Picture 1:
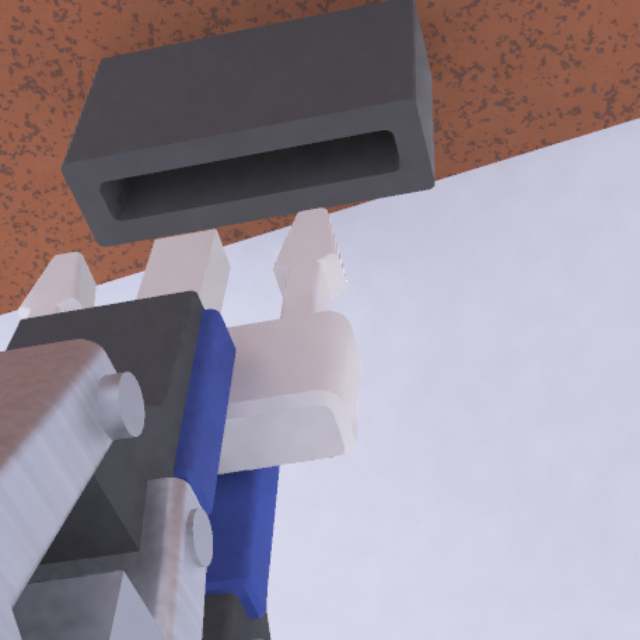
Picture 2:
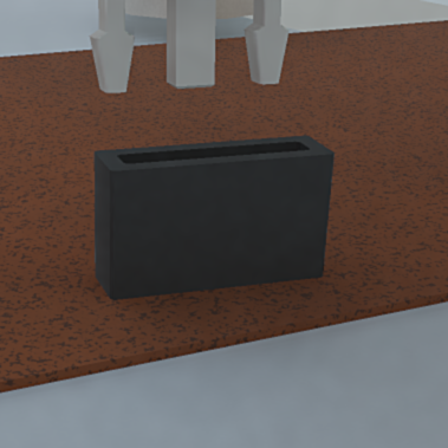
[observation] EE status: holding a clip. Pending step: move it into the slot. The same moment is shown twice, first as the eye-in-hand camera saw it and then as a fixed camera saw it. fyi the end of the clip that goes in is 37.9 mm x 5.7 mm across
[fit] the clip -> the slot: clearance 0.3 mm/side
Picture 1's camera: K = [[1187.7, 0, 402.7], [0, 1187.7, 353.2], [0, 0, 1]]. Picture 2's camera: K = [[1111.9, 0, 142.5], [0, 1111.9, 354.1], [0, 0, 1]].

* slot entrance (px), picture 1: (248, 176)
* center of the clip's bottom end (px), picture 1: (193, 251)
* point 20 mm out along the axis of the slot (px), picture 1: (232, 278)
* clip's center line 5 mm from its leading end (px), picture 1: (187, 275)
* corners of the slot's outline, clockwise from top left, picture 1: (96, 183), (392, 128), (403, 170), (114, 222)
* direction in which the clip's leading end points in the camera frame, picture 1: [0.02, -0.63, 0.78]
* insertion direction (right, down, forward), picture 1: [0.00, -0.69, 0.73]
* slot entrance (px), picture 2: (214, 152)
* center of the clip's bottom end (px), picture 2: (190, 85)
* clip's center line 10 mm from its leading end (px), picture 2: (190, 31)
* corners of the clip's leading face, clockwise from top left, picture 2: (99, 88), (268, 79), (279, 83), (107, 93)
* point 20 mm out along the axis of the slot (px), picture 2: (219, 48)
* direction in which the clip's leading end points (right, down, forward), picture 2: [0.01, 0.92, 0.38]
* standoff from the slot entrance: 13 mm
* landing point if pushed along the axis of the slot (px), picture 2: (188, 154)
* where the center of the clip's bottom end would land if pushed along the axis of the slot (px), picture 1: (207, 185)

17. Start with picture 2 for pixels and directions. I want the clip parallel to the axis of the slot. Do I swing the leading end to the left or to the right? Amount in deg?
left, 1°

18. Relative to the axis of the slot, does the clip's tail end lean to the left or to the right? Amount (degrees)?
left, 1°

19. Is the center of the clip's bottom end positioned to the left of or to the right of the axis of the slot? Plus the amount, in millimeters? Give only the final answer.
left, 5 mm

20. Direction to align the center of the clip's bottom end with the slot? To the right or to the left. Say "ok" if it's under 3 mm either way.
right

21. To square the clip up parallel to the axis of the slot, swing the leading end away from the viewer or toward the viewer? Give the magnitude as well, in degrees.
away, 4°

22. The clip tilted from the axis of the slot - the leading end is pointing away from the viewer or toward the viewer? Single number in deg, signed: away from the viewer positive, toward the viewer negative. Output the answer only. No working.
-4

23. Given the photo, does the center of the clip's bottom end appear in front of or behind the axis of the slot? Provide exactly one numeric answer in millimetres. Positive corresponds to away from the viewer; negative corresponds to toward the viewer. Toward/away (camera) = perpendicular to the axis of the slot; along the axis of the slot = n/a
-2
